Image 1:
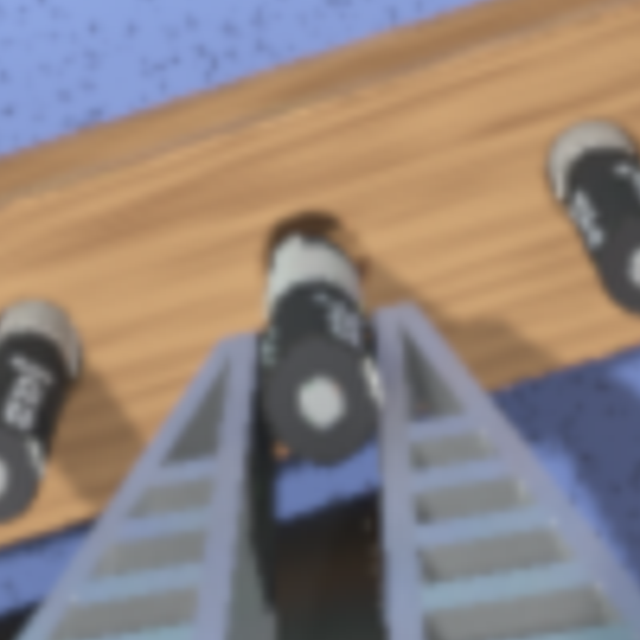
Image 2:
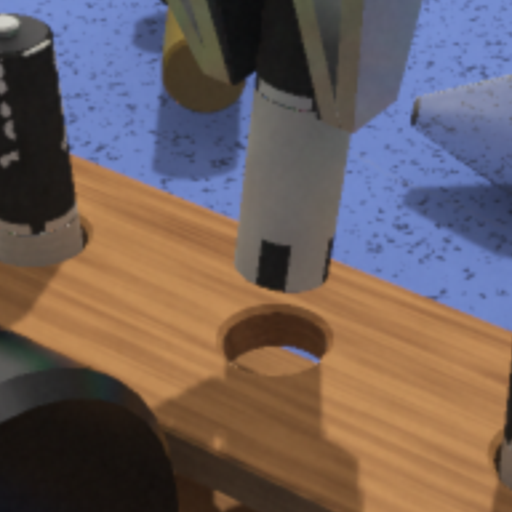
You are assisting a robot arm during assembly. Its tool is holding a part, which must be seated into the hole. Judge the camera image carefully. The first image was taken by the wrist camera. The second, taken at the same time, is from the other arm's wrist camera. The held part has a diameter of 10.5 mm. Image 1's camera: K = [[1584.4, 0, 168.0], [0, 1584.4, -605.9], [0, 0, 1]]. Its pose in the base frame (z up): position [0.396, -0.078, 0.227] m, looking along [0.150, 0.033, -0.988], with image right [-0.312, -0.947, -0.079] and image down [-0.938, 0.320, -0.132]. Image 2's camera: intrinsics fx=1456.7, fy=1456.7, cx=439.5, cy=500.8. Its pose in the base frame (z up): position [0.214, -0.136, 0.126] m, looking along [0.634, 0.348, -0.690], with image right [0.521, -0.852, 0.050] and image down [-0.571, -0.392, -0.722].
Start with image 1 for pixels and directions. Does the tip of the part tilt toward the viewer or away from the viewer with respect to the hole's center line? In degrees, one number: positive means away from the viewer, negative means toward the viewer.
10.0
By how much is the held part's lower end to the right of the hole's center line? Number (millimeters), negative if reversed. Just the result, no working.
-0.3
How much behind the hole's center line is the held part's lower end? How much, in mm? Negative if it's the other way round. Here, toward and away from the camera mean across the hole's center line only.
-1.3
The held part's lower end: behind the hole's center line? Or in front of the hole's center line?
In front
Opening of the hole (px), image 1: (314,266)
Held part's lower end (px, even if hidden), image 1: (312,284)
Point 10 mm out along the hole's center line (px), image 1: (315,302)
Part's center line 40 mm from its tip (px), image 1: (321,386)
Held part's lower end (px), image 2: (280,270)
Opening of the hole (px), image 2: (274,338)
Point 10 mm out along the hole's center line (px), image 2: (272,265)
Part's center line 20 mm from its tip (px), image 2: (304,100)
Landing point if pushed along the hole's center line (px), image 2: (282,333)
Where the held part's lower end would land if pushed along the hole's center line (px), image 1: (312,254)
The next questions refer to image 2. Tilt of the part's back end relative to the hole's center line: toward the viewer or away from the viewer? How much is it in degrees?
Away, 5.3 deg
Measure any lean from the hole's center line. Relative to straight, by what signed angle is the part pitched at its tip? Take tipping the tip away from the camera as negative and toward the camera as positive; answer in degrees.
+5.3°
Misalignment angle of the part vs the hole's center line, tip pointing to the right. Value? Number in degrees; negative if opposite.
-8.5
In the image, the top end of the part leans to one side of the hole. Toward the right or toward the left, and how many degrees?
Toward the right, 8.5°
